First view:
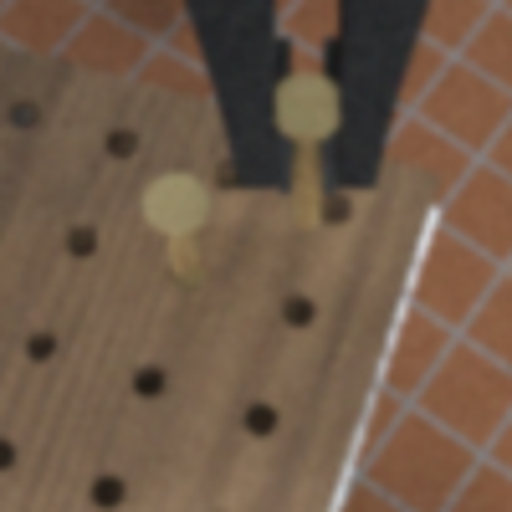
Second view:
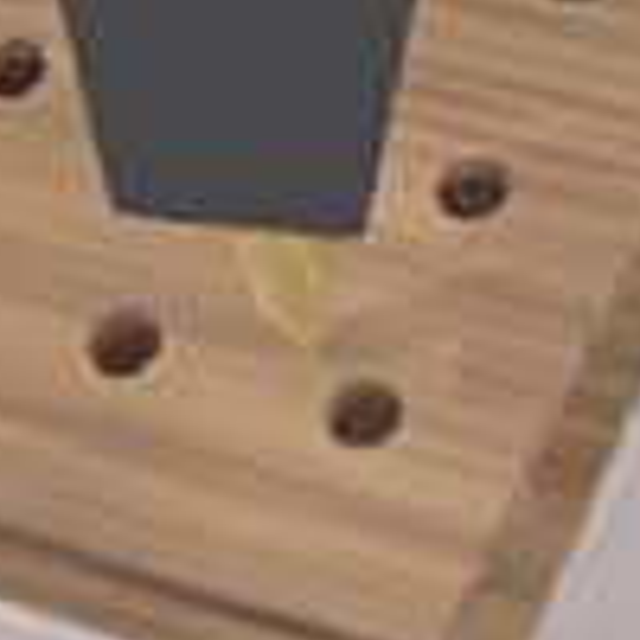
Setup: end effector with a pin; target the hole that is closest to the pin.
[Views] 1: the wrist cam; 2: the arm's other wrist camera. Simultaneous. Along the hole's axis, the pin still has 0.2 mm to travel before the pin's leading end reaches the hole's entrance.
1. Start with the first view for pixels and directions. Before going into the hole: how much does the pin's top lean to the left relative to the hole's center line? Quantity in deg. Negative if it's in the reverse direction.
2
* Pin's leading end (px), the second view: (311, 352)
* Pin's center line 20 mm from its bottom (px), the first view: (307, 175)
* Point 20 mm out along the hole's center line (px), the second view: (293, 220)
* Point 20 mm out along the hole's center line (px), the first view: (344, 150)
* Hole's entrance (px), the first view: (335, 208)

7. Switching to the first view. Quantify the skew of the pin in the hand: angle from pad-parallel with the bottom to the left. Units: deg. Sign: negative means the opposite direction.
0
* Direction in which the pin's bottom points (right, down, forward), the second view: [0.22, 0.36, 0.90]

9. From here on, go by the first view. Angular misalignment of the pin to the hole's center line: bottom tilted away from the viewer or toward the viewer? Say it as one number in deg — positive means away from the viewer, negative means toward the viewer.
1
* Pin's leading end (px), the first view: (307, 230)
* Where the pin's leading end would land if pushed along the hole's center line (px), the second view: (312, 353)
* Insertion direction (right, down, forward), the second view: [0.22, 0.33, 0.92]

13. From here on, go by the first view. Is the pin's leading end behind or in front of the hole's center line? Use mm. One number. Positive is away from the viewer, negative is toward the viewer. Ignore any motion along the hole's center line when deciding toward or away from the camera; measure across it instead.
-4.0
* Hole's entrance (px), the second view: (362, 412)
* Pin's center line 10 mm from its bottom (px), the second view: (276, 254)
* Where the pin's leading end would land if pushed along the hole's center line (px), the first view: (307, 230)

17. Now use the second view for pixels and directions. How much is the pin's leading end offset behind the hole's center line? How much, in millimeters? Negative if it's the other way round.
5.2

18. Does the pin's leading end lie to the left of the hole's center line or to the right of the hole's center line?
Left

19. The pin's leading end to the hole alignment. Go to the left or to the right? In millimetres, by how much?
1.6 mm right
